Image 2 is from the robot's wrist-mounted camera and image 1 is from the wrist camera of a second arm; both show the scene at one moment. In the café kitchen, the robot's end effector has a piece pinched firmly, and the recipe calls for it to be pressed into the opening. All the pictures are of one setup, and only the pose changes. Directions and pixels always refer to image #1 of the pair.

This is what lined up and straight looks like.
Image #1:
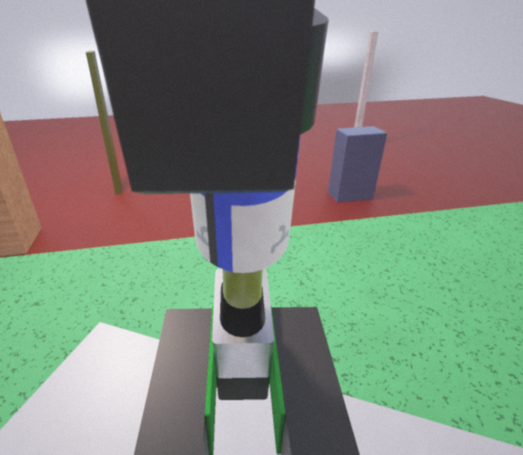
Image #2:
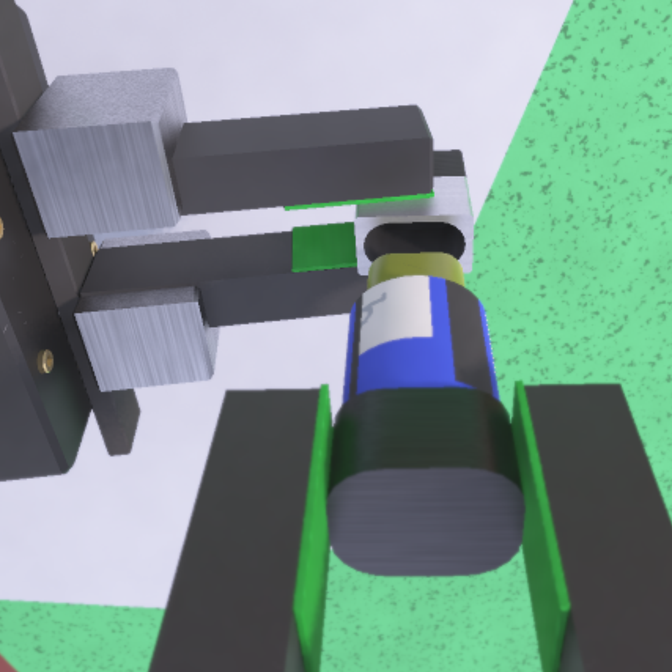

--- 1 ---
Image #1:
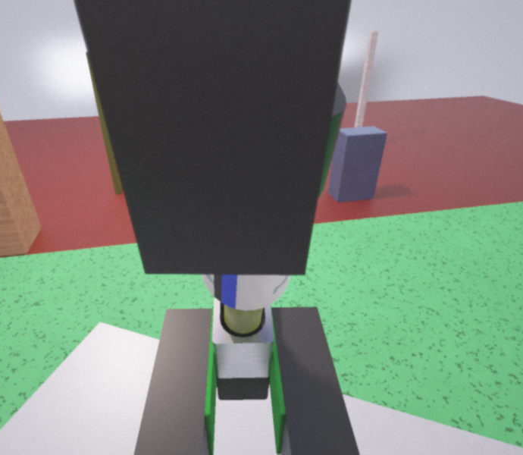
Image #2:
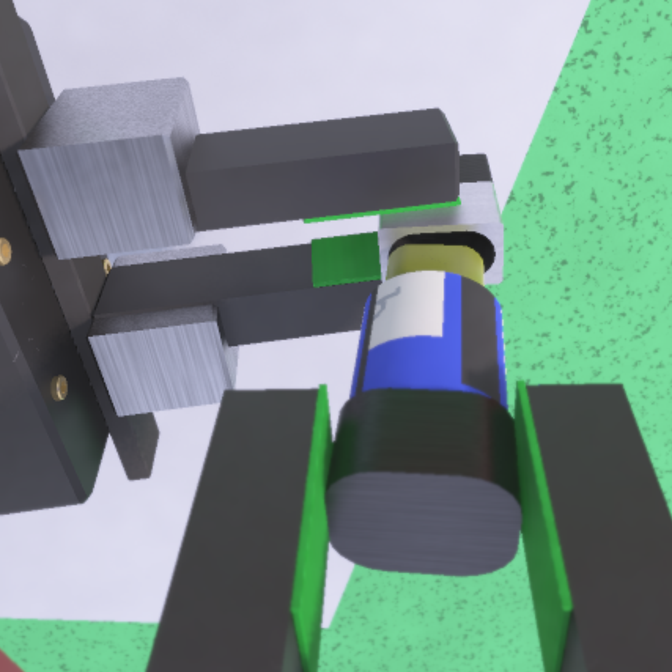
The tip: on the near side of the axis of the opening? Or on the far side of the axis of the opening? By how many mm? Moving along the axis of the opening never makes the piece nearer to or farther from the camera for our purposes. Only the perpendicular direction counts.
1 mm to the near side
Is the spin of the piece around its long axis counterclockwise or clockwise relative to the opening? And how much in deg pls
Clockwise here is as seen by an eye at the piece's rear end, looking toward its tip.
2° clockwise
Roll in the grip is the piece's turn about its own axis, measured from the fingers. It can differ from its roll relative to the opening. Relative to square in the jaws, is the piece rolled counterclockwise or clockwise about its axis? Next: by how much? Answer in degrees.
0°
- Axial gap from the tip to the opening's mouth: 2 mm

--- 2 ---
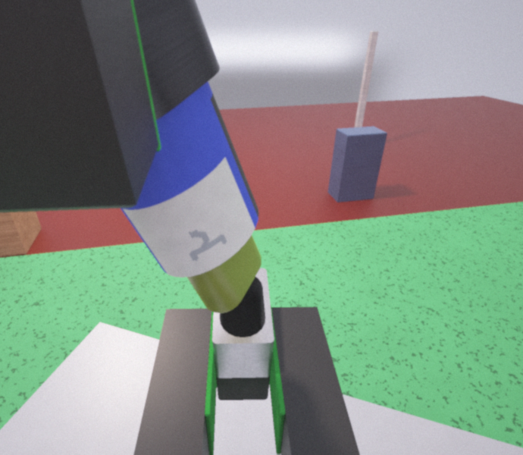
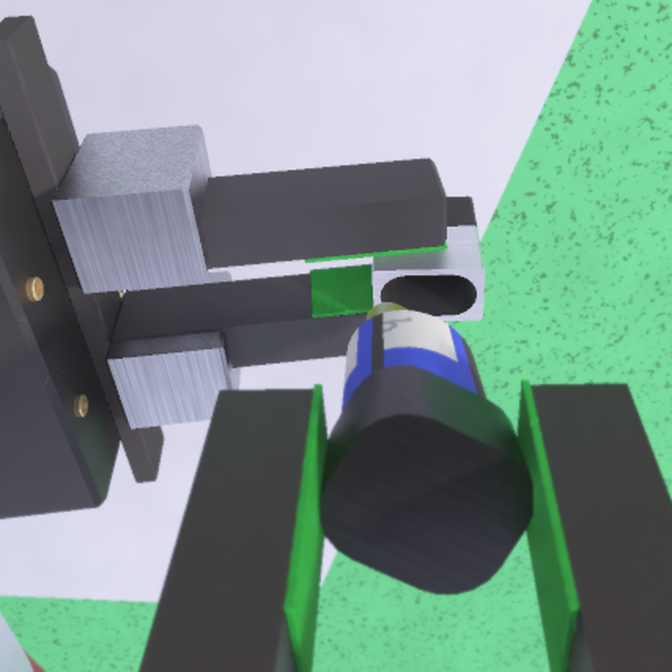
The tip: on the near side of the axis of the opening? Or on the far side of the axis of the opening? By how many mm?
5 mm to the near side
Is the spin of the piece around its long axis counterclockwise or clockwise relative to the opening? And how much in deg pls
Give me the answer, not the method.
30° clockwise
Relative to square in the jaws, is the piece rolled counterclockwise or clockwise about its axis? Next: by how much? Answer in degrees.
30° clockwise
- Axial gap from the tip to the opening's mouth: 14 mm
